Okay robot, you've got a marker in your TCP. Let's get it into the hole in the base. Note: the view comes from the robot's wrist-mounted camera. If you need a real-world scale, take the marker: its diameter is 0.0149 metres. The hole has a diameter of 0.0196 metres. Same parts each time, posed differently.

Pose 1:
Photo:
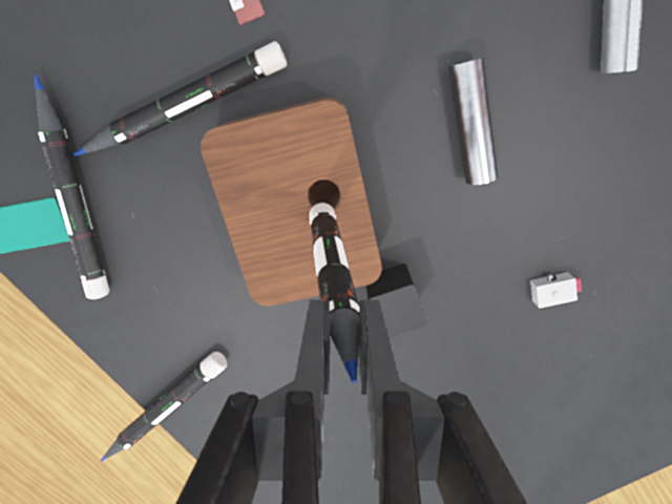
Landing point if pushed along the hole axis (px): (322, 212)

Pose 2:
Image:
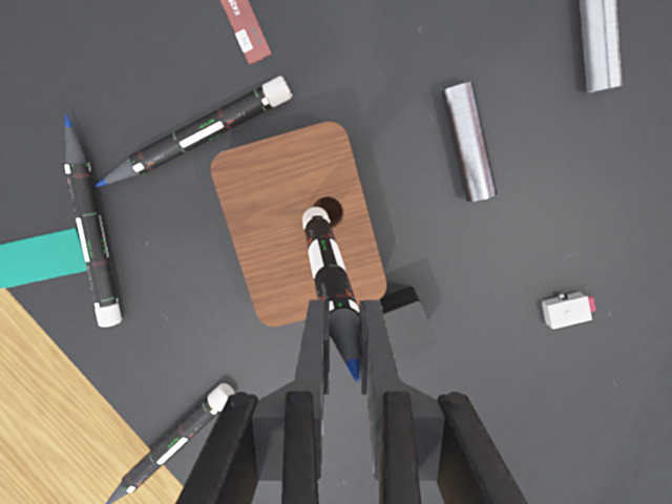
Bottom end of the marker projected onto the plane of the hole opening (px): (316, 216)
